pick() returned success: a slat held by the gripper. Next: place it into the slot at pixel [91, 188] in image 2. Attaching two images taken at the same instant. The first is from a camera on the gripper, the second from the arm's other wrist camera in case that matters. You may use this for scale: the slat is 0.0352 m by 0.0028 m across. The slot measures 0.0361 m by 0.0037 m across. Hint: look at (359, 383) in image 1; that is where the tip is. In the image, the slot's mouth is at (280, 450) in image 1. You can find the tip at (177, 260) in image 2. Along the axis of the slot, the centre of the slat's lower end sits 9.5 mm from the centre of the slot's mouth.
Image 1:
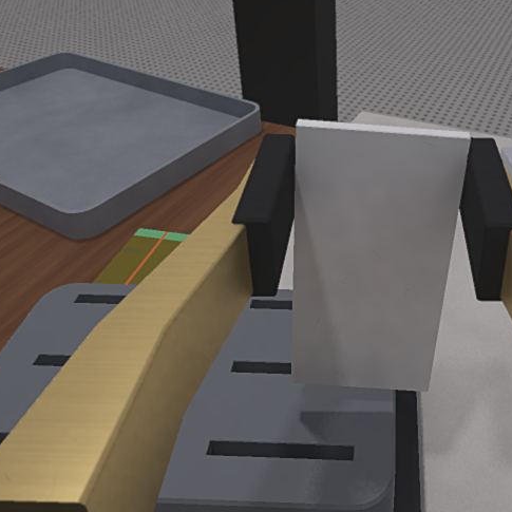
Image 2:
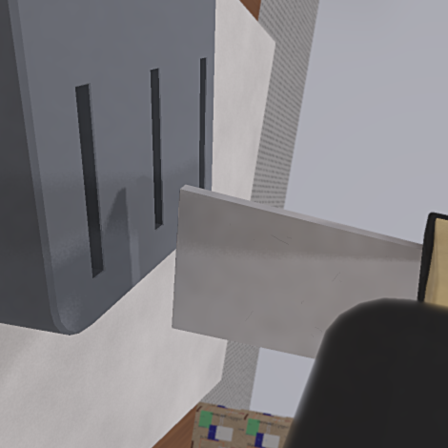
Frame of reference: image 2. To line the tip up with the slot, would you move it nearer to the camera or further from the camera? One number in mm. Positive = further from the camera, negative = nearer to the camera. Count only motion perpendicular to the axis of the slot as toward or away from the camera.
-20.0

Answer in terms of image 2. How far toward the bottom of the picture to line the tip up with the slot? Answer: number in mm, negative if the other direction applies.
-10.8

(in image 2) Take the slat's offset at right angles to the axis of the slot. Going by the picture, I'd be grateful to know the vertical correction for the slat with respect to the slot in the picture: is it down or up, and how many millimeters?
Up, 10.8 mm

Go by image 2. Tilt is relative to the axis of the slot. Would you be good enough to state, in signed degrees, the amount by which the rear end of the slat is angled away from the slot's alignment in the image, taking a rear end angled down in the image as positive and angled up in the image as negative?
+2°

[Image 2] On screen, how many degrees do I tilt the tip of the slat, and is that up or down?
2°, down

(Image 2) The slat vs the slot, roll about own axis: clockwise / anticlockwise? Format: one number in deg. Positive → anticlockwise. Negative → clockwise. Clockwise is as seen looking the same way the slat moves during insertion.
1

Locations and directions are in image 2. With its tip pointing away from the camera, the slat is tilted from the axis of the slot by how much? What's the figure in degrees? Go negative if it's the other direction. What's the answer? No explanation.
-3

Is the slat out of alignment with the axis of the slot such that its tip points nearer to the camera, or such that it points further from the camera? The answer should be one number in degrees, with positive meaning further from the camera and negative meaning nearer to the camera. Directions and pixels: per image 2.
-3
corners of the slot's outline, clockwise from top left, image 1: (210, 440), (354, 445), (353, 460), (206, 454)
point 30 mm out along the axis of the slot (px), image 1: (272, 365)
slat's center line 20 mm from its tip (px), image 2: (269, 281)
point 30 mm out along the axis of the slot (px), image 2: (258, 221)
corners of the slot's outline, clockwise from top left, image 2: (75, 87), (89, 84), (104, 270), (93, 279)
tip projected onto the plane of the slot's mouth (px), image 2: (133, 251)
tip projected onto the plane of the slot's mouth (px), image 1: (359, 407)

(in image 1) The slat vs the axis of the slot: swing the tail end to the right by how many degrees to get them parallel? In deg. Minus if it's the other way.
-4

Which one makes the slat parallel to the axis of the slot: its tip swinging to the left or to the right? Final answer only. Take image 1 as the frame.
right
